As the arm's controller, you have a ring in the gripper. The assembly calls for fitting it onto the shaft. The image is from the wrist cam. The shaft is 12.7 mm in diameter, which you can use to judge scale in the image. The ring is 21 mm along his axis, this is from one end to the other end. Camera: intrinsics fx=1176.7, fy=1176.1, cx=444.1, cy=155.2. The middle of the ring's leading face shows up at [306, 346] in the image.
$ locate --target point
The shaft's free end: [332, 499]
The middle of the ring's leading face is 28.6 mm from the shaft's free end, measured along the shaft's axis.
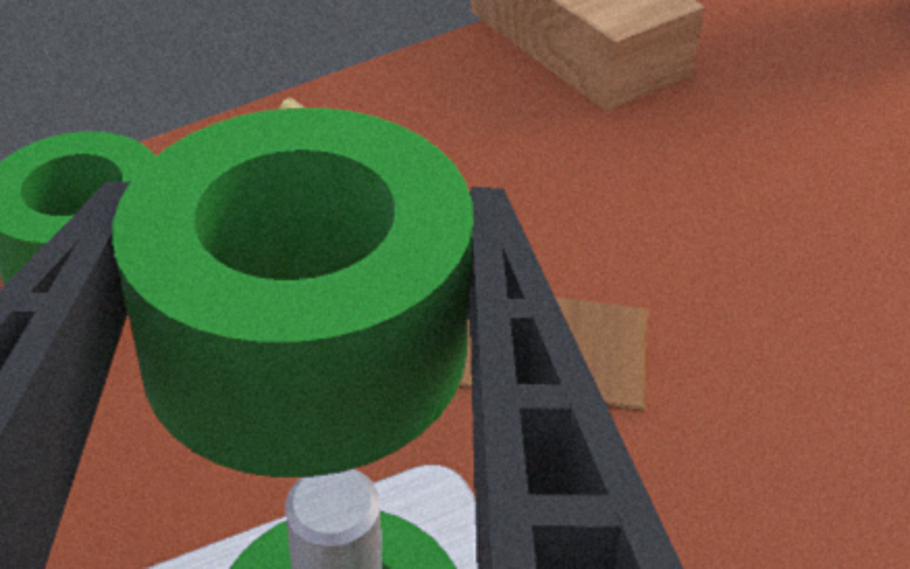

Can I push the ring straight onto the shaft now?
Yes. It's lined up and straight, so push it straight on.
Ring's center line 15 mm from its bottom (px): [298, 253]
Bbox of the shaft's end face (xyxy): [293, 467, 371, 533]
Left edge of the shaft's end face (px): [293, 503]
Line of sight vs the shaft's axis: 36°
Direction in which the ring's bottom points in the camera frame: [-0.02, 0.79, 0.61]
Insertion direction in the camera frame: [-0.02, 0.79, 0.61]
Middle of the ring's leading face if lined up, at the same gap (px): [322, 352]
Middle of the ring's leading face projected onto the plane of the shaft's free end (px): [317, 492]
